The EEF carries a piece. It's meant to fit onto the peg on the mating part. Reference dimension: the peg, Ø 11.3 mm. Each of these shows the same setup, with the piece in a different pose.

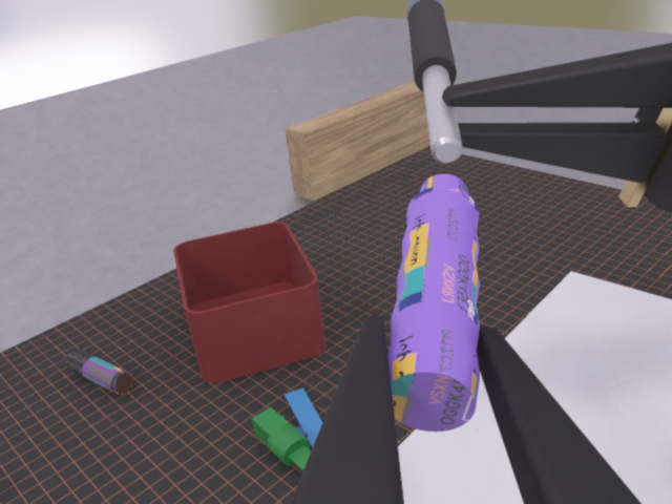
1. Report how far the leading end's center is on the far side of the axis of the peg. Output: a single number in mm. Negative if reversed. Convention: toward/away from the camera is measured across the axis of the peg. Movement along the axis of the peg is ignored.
-1.6
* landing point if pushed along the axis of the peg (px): (437, 150)
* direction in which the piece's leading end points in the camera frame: [0.17, -0.61, 0.77]

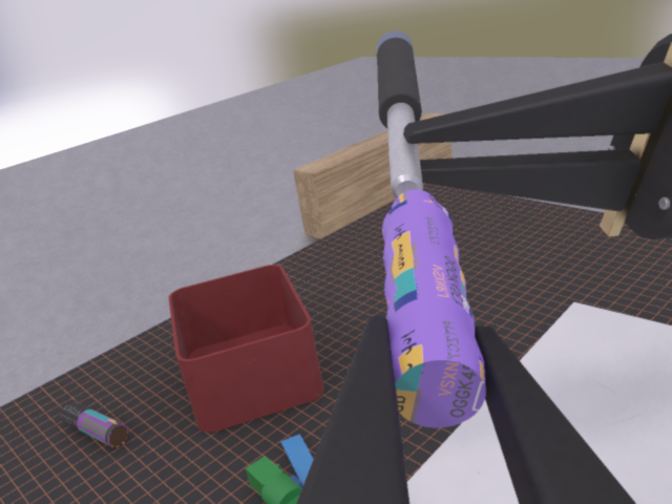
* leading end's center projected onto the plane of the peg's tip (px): (412, 190)
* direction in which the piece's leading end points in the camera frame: [0.04, -0.53, 0.85]
